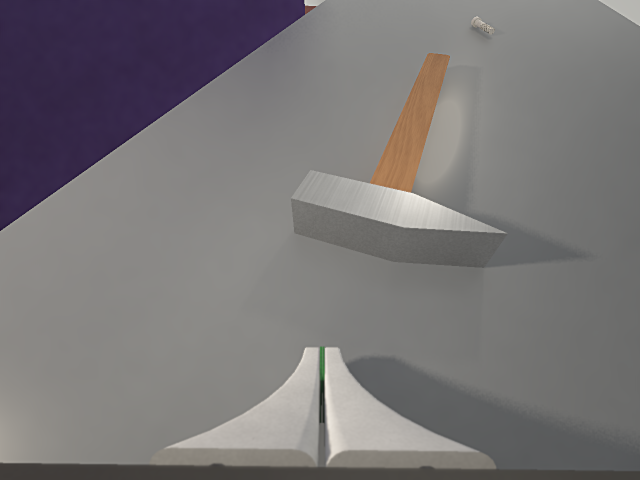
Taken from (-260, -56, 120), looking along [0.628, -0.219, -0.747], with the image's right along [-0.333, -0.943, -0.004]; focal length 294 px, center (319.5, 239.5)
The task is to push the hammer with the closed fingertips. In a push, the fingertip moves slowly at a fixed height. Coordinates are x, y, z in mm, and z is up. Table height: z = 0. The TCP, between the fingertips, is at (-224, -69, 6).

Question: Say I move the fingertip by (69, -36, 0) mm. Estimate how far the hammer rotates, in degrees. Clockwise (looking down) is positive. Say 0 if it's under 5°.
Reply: 7
